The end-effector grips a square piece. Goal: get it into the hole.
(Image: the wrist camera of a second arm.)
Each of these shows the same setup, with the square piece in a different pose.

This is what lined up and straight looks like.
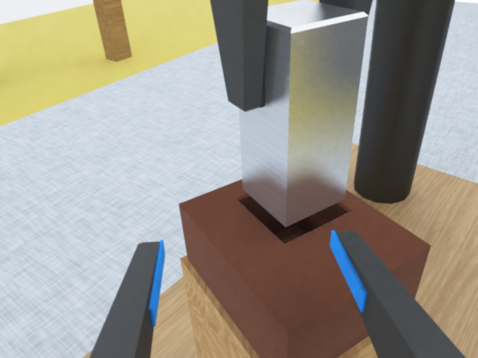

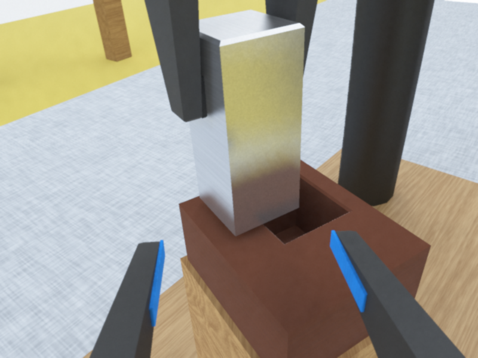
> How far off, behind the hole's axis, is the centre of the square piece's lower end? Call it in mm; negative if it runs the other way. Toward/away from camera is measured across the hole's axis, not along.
-3.0
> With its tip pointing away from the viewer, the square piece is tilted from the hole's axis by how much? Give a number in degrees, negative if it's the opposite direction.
-0.1

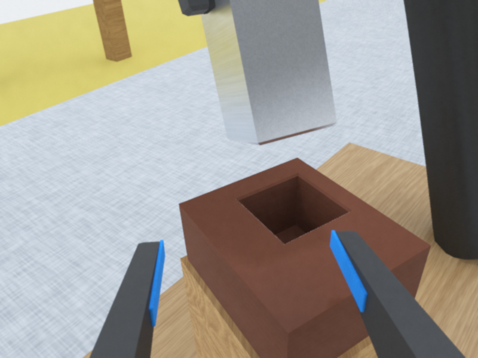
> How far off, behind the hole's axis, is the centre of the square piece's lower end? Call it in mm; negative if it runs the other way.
-5.4
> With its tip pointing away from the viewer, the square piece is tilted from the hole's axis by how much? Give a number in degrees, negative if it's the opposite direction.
-19.7

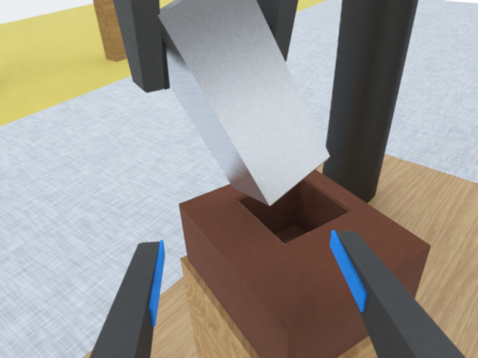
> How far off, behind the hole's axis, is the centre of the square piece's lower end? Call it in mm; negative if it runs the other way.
-4.0
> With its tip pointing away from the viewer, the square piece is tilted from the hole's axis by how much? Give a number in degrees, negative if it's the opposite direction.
-3.0
